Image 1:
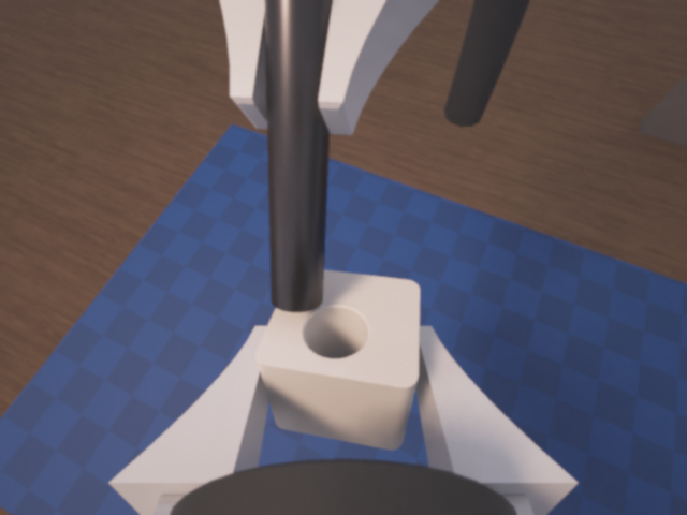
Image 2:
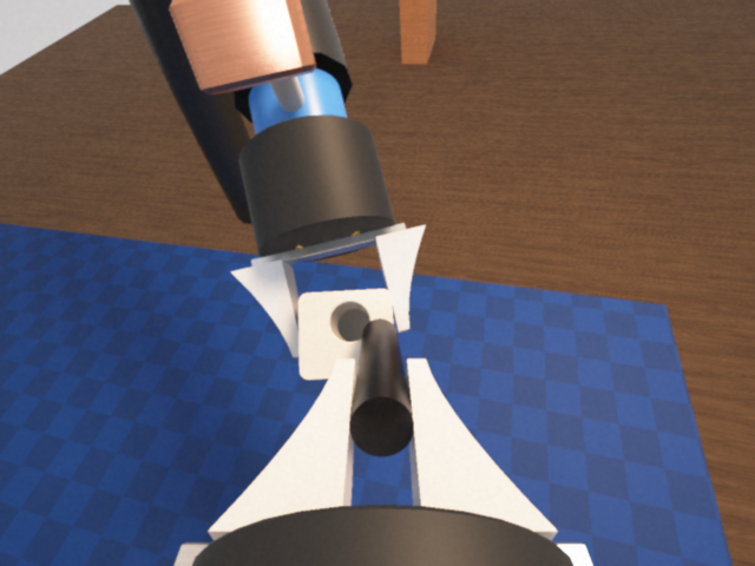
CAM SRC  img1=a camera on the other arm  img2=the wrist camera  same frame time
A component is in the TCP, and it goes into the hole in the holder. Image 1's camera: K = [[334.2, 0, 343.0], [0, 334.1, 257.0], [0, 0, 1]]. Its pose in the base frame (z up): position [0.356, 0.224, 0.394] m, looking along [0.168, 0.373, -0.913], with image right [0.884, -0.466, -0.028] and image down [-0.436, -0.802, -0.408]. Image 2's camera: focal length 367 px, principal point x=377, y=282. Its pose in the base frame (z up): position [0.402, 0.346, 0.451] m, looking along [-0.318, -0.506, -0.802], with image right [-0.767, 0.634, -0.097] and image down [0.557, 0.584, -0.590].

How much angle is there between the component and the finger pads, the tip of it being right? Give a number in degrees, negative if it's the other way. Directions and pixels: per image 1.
+0.4
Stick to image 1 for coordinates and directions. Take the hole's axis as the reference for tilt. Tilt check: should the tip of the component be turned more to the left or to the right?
right
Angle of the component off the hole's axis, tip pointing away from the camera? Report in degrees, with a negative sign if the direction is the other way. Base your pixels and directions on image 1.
-17.8
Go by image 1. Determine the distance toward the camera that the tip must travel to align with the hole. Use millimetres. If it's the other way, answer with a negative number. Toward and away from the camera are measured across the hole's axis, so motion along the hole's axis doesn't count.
+13
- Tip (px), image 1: x=297, y=299
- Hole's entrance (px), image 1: x=336, y=330
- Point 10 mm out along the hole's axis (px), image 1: x=335, y=310
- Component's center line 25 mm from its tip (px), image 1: x=297, y=233
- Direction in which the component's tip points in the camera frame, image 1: [-0.06, 0.93, 0.36]
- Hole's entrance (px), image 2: x=349, y=321
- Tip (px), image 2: x=379, y=335
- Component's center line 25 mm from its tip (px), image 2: x=380, y=351
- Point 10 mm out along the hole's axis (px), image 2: x=347, y=320
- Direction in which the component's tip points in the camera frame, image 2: [0.00, -0.15, 0.99]
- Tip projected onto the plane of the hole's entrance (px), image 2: x=379, y=335
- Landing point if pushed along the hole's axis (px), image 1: x=298, y=305
